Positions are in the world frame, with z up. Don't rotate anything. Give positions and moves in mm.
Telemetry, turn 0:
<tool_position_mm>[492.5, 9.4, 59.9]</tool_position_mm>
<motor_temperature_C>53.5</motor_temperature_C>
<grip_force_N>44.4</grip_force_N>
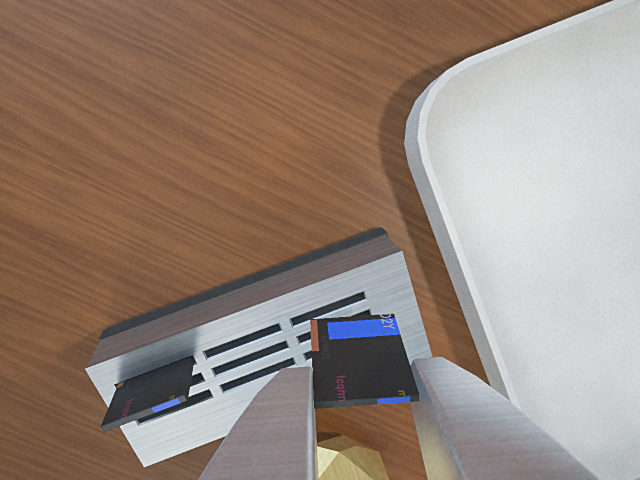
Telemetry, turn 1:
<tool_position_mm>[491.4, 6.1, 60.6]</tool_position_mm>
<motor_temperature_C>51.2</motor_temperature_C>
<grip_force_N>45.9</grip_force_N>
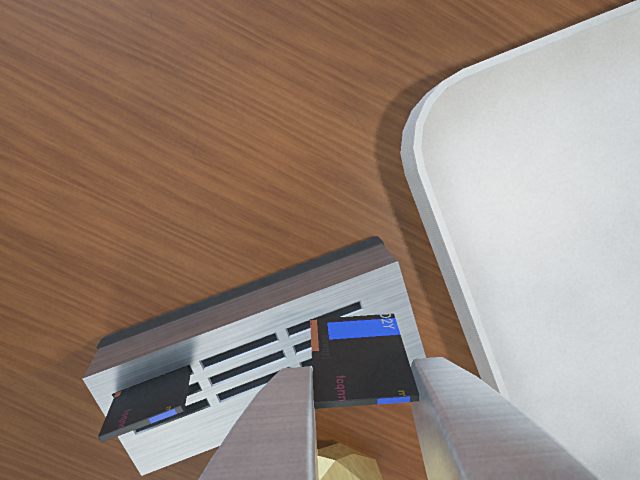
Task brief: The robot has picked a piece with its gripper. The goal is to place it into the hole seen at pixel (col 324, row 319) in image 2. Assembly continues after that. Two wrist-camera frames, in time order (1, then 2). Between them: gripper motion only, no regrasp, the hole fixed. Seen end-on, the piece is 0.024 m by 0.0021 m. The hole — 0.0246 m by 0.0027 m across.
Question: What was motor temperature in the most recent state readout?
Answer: 51.2 C
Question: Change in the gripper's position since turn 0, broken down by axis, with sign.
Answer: [-1.1, -3.3, 0.7]
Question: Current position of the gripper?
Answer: [491.4, 6.1, 60.6]
